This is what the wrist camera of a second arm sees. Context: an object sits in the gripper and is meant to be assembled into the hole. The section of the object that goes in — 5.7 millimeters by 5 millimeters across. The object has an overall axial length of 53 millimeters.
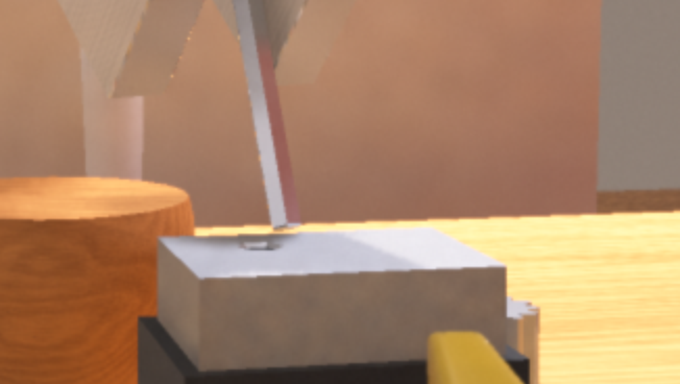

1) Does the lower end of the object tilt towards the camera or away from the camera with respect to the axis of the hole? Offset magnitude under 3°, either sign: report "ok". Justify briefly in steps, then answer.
If it were straight, the object would be seen about 80° from end-on
It's seen about 99° from end-on
Its top leans 99 - 80 = 19° away from the camera, so its lower end points towards the camera
So: Towards

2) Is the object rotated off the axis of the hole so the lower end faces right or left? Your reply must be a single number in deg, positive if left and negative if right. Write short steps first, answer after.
Lower end at (287,228)
30 mm back along its center line: (257,61)
If it were straight, that would be at (287,54)
The difference has a component of 30.0 px left
At about 5.79 px/mm, that's 30.0 / 5.79 = 5.2 mm
Its top leans asin(5.2 / 30) = 10° that way, so its lower end points right
So: -10

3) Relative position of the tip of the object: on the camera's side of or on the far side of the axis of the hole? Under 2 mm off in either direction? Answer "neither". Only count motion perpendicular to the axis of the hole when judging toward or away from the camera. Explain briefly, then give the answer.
Lower end at (287,228), hole at (260,246)
Gap along the axis ≈ 1.0 mm
Pushed straight in, it lands at (287,234)
Its miss has a component of 12.6 px away from the camera
Scale that way ≈ 1.04 px/mm
Offset = 12.6 / 1.04 = 12.1 mm
So: Far side

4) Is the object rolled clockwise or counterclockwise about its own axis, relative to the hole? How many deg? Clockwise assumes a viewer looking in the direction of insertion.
Can't tell exactly from this view: somewhere between 7° counterclockwise and 36° counterclockwise. I'd look again from closer, or from another side.
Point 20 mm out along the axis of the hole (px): (260,126)
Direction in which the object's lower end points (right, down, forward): [0.16, 0.96, -0.23]
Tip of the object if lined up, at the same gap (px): (260,240)
